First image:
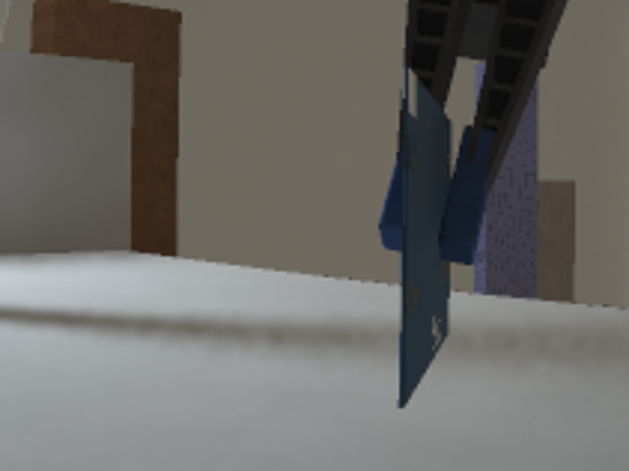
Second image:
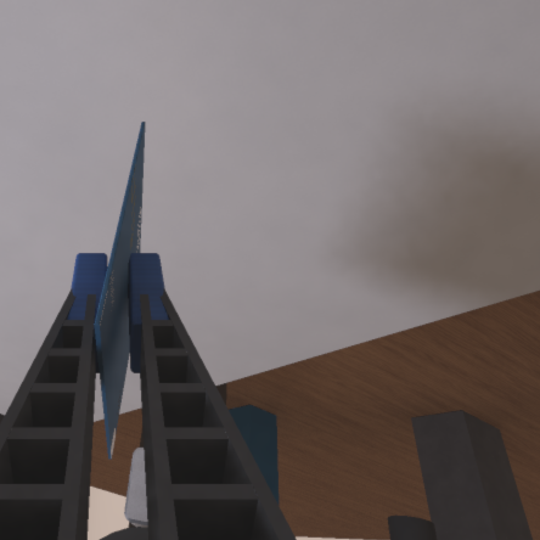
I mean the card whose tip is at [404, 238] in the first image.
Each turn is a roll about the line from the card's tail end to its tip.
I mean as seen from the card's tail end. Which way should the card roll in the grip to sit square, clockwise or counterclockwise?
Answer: Counterclockwise

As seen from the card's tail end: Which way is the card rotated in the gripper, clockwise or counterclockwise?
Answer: Clockwise

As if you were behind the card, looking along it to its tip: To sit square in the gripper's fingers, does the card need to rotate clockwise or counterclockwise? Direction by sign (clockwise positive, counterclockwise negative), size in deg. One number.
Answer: -10

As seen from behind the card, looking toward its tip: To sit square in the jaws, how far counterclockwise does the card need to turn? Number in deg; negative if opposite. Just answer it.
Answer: 10

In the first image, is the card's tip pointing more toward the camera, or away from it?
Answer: Toward

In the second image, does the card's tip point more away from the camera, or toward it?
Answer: Away
